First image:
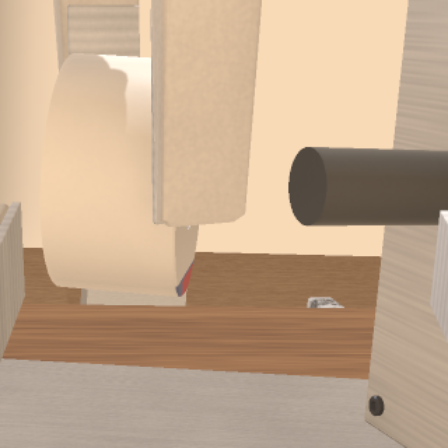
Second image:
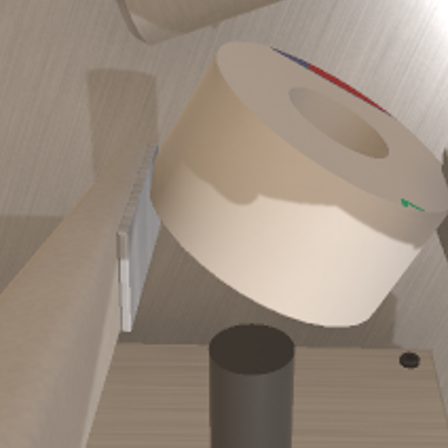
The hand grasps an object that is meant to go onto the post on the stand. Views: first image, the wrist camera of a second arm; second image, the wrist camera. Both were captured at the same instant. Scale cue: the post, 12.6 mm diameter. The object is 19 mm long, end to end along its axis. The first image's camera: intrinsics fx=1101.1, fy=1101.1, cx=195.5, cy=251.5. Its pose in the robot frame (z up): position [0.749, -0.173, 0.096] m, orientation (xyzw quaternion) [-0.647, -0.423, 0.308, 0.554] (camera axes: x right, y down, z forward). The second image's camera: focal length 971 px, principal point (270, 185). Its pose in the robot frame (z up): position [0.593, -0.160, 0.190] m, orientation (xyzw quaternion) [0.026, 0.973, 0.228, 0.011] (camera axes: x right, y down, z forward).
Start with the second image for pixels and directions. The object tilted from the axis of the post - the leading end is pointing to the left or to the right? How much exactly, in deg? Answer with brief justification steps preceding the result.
Leading end at (264, 234)
10 mm back along its center line: (302, 177)
If it were straight, that would be at (265, 168)
The difference has a component of 37.0 px to the right
At about 7.54 px/mm, that's 37.0 / 7.54 = 4.9 mm
Its rear end leans asin(4.9 / 10) = 29° that way, so its leading end points to the left
So: left, 29°
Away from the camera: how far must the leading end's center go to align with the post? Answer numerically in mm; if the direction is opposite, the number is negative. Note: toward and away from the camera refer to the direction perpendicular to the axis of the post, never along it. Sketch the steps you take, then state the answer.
The second image: leading end at (264, 234), post at (251, 348)
The first image: leading end at (191, 180), post at (307, 186)
Let g be the gap along the axis, d the offset away from the second image's camera, and s the offset to the right in the second image
s ≈ 1.6 mm
In the second image it looks 15.4 mm out along the axis: 0.81 g + 0.59 d = 15.4
In the first image it looks -0.8 mm across the axis (down is positive): 0.99 d - 0.13 s = -0.8
Solving: g = 19.4 mm, d = -0.6 mm
So: +0.6
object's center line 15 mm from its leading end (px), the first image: (96, 172)
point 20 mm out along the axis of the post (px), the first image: (191, 185)
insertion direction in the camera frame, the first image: [0.92, -0.01, 0.39]
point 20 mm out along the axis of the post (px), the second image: (253, 228)
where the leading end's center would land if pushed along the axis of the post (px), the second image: (262, 350)
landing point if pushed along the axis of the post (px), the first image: (302, 181)
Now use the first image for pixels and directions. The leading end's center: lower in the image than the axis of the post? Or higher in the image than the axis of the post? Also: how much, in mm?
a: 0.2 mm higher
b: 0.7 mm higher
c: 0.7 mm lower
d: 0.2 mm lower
b
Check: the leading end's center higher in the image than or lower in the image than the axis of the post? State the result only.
higher
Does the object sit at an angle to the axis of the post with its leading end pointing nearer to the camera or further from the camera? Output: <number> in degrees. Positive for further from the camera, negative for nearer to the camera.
-29
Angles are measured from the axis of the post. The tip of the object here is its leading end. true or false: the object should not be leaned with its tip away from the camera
false
